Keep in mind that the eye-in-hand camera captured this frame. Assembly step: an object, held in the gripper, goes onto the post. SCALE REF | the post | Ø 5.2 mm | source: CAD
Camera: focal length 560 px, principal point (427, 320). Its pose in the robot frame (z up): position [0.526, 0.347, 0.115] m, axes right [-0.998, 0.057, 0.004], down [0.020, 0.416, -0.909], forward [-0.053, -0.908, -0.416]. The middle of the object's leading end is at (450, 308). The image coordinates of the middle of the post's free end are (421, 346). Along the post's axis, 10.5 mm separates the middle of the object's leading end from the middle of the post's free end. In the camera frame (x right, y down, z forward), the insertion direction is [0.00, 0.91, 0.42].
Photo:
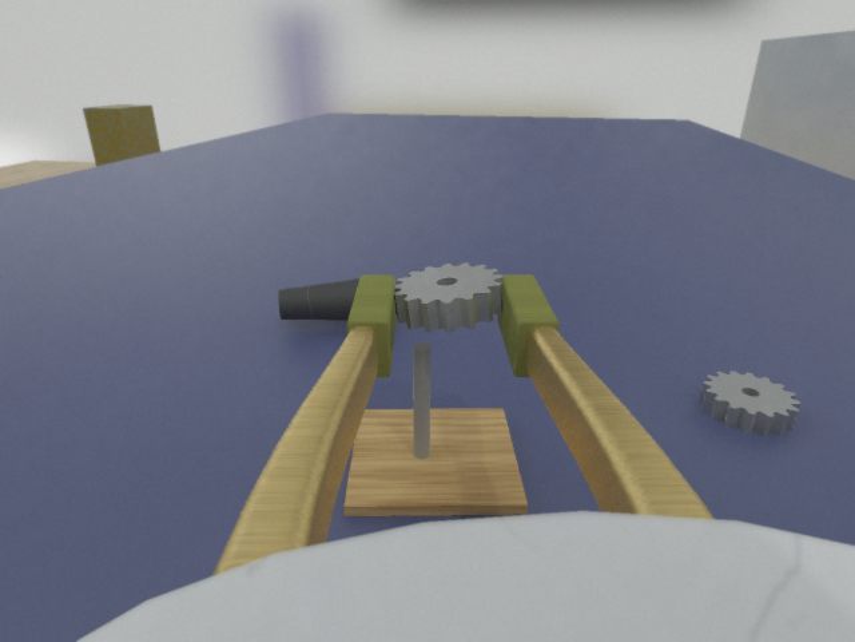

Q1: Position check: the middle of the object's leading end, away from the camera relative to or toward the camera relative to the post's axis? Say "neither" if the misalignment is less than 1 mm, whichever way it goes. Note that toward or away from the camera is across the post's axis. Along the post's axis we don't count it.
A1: Away
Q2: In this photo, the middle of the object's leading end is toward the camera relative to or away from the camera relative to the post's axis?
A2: Away
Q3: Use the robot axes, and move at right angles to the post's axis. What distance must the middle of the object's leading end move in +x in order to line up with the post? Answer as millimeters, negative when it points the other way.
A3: 8.1
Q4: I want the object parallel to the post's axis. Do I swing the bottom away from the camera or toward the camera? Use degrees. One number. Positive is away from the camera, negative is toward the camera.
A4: 0
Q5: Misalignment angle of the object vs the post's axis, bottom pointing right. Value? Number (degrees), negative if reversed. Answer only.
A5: 7
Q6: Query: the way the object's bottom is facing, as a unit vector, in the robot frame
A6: [-0.12, 0.02, -0.99]
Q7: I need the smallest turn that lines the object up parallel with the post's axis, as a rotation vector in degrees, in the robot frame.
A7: [-1, -7, 0]
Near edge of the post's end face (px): (421, 351)
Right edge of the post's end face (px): (430, 346)
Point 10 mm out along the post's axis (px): (421, 314)
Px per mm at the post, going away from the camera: 1.6
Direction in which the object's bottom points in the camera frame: [0.11, 0.91, 0.41]
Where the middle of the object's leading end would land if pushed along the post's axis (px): (449, 342)
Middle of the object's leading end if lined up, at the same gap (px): (421, 313)
